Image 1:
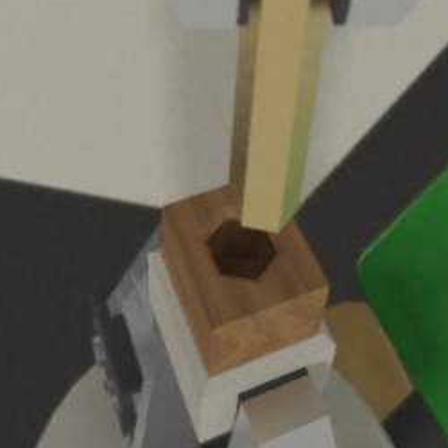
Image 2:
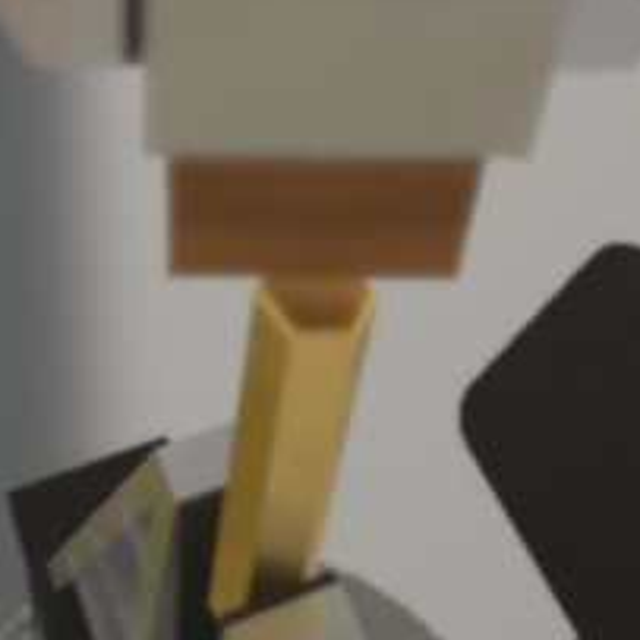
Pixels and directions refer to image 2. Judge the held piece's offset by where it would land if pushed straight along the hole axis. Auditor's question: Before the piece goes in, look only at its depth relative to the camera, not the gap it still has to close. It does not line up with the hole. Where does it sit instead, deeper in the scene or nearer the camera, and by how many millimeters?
Nearer the camera, 0.8 mm
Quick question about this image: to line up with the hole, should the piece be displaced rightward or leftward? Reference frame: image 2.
It should be displaced leftward.
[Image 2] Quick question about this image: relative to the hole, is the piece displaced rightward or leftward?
It's displaced rightward.
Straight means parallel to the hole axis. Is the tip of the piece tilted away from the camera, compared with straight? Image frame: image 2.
Yes
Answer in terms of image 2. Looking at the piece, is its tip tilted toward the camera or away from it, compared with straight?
away
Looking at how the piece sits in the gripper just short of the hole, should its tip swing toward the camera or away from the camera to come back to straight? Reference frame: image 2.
Its tip should swing 1.5° toward the camera.
